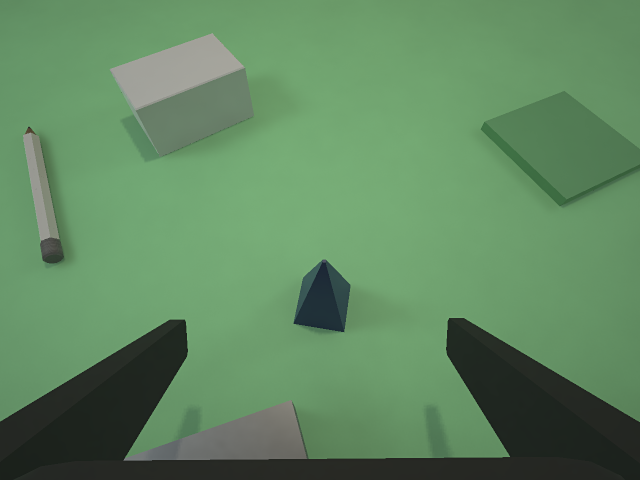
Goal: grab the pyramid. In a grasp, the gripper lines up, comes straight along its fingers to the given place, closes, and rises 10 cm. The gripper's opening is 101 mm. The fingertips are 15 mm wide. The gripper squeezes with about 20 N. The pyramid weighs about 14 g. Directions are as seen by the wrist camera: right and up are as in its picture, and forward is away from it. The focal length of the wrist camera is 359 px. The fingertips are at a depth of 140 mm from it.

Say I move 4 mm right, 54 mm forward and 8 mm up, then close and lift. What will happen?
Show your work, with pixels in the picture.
Open fingertips: (230, 294) and (418, 293)
Their height above the table: 17 mm
Way in: clear.
The fingers overlap it by 17 mm from their tips.
Width at the pads: 22 mm
Once gripped, the pads press on it about 15° from head-on.
Weight: about 14 g
Center of mass: (323, 294)
The pads can hold that.
Answer: It's held firmly, and lifts cleanly.
